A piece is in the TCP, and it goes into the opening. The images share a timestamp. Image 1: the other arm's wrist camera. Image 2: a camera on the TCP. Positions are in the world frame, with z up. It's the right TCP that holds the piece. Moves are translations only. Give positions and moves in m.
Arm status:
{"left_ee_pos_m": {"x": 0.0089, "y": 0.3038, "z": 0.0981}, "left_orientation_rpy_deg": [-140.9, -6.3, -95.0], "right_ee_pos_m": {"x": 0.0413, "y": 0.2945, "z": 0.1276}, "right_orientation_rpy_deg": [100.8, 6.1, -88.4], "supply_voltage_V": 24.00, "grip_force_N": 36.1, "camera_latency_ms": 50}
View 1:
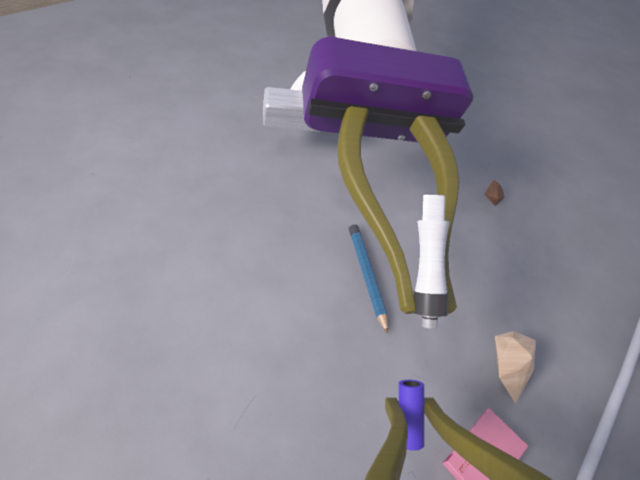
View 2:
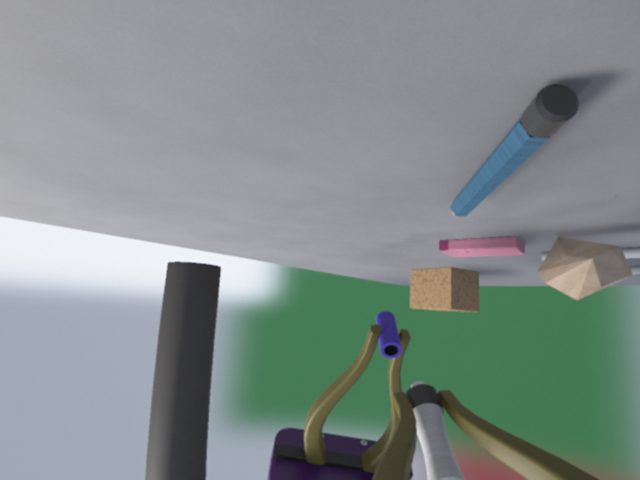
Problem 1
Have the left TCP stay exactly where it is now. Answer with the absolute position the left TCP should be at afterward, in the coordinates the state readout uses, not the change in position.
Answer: {"x": 0.0089, "y": 0.3038, "z": 0.0981}

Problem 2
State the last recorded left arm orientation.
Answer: [-140.9, -6.3, -95.0]
